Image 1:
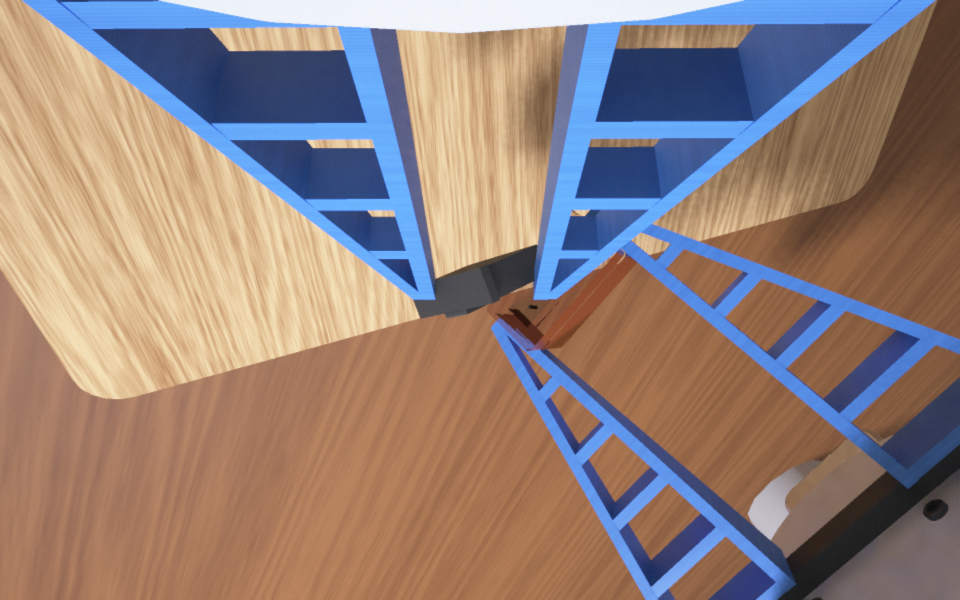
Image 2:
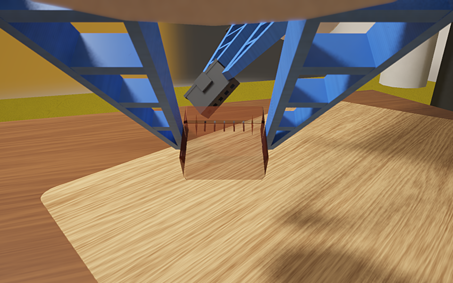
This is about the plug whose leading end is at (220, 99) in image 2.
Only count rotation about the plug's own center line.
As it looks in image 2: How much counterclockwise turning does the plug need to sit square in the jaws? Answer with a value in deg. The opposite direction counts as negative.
29
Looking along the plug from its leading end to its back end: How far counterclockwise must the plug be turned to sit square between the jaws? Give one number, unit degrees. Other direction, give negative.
29
